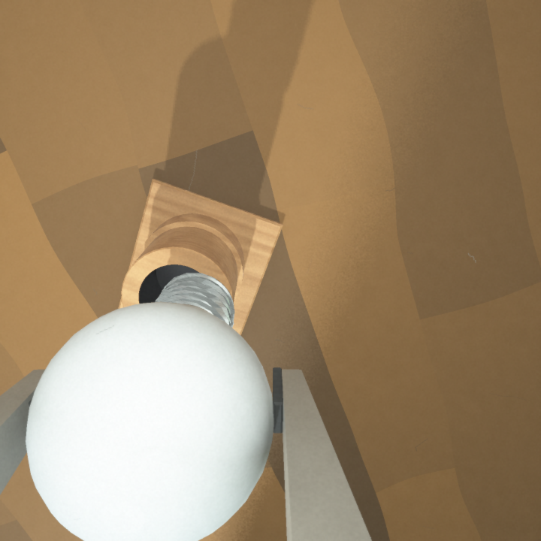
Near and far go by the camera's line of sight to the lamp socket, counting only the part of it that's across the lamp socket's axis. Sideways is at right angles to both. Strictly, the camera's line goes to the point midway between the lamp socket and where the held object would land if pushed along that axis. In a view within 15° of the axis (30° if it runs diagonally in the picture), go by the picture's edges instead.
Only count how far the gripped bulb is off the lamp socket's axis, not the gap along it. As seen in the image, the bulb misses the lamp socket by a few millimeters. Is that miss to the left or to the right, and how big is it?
To the right, 7.0 mm
